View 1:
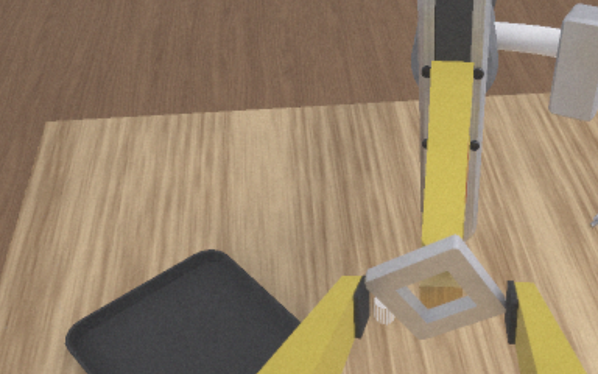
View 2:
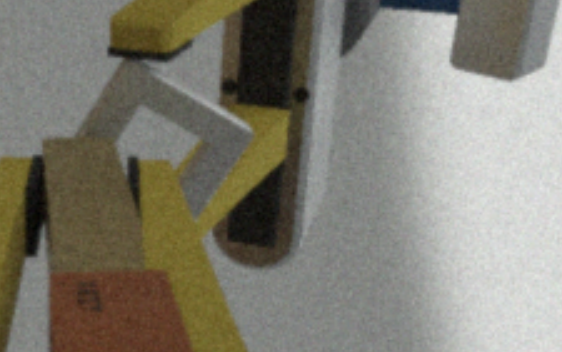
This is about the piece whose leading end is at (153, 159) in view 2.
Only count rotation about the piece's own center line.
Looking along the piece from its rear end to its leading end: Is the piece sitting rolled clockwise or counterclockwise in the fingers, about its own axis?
Counterclockwise
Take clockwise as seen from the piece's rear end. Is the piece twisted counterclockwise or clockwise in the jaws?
Counterclockwise
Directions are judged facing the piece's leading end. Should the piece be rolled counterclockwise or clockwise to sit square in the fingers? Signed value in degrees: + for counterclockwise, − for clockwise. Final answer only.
31
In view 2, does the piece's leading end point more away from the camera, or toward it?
Toward
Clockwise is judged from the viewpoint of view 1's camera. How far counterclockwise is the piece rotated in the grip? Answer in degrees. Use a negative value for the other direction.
31
